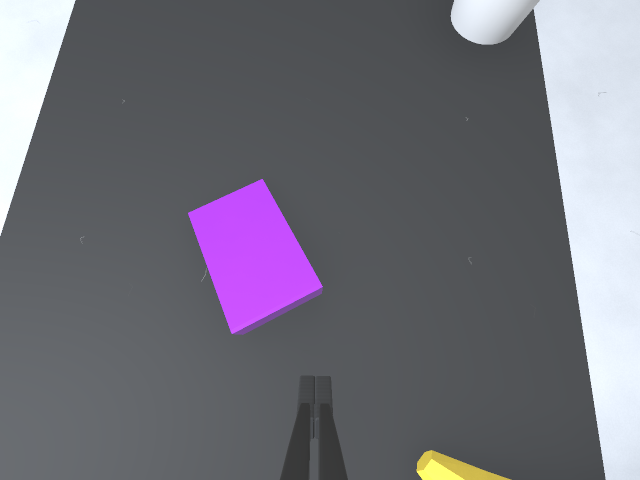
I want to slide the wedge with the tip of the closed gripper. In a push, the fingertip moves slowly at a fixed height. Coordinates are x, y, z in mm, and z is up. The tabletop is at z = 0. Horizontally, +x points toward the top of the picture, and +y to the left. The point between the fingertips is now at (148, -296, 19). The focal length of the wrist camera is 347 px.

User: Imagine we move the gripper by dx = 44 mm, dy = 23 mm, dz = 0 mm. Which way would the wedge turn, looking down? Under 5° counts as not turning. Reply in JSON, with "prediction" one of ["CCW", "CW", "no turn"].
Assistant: {"prediction": "no turn"}

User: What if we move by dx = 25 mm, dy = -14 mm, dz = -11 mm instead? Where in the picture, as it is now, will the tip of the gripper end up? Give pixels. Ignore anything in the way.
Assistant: (341, 331)
